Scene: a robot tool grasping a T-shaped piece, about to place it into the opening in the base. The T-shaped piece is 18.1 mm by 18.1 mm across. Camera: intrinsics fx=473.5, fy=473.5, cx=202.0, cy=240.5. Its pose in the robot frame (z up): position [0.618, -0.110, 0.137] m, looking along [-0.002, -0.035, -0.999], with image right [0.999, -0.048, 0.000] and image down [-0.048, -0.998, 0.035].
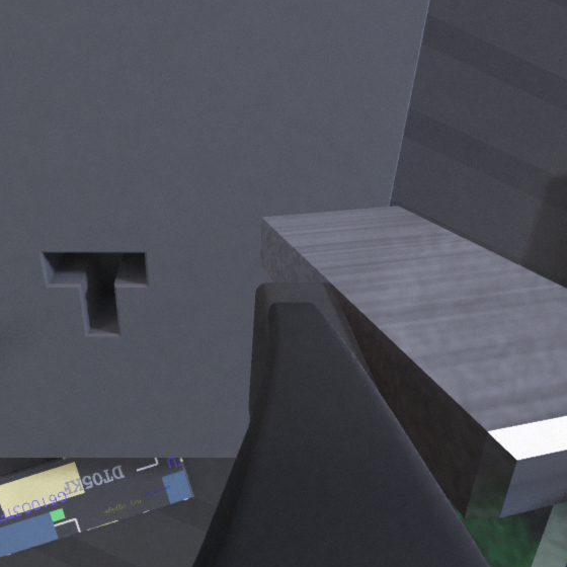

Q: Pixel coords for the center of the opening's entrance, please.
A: (98, 296)
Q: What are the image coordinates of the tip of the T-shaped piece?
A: (322, 274)
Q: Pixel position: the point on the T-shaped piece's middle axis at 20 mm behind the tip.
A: (417, 364)
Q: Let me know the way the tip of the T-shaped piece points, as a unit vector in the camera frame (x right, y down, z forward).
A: [-0.22, -0.36, 0.91]
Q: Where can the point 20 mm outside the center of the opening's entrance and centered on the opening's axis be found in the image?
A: (73, 368)
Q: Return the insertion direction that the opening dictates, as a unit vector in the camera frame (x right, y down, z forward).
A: [0.00, -0.46, 0.89]
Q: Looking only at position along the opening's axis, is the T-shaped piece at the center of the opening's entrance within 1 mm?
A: no
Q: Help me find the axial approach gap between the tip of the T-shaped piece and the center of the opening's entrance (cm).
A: 2.3 cm
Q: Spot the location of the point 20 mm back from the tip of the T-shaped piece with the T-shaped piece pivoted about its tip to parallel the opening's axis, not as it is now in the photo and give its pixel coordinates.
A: (369, 385)
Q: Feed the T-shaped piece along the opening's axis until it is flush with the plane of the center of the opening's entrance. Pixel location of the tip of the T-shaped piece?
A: (292, 205)
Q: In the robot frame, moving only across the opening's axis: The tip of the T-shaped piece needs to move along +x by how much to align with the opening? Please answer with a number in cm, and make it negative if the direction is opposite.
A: -3.7
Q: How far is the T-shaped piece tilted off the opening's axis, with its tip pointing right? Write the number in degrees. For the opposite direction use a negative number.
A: -12
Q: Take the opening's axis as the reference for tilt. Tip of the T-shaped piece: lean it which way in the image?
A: Right
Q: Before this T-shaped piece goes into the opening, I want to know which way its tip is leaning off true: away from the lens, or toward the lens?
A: Away from the lens
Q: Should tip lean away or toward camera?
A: toward
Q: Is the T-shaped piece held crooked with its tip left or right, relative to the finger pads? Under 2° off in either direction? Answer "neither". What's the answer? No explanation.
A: left
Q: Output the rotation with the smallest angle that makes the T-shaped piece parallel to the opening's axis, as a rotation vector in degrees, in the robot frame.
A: [5, -12, -5]
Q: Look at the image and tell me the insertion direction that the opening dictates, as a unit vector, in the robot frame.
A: [0.02, 0.43, -0.90]
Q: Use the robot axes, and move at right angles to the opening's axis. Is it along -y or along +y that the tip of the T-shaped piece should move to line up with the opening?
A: -y
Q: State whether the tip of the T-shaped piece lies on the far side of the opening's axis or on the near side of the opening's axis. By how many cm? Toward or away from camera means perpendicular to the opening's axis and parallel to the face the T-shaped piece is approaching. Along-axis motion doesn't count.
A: near side, 2.1 cm
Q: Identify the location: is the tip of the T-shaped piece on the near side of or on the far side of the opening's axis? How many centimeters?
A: near side, 2.1 cm
